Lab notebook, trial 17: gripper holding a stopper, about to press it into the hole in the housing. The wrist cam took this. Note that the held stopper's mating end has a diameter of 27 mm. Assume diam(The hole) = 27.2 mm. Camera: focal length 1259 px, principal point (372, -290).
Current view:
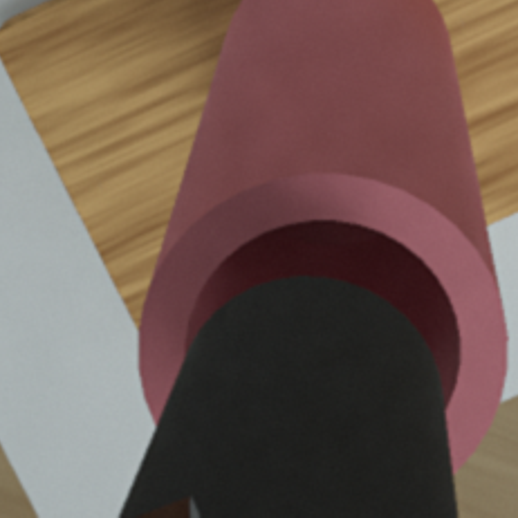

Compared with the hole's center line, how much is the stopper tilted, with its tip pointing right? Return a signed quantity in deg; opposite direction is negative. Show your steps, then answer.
Tip at (310, 403)
10 mm back along its center line: (299, 480)
If it were straight, that would be at (305, 481)
The difference has a component of 5.6 px left
At about 12.1 px/mm, that's 5.6 / 12.1 = 0.5 mm
Its back end leans asin(0.5 / 10) = 3° that way, so its tip points right
Final answer: +3

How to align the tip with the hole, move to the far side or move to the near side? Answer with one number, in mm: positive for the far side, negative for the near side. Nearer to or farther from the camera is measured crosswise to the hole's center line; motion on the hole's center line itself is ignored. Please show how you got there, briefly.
Tip at (310, 403), hole at (323, 352)
Gap along the axis ≈ 9.8 mm
Pushed straight in, it lands at (314, 339)
Its miss has a component of 11.8 px to the near side
Scale that way ≈ 9.65 px/mm
Offset = 11.8 / 9.65 = 1.2 mm
Final answer: +1.2
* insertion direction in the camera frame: [-0.01, -0.09, 1.00]
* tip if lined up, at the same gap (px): (319, 417)
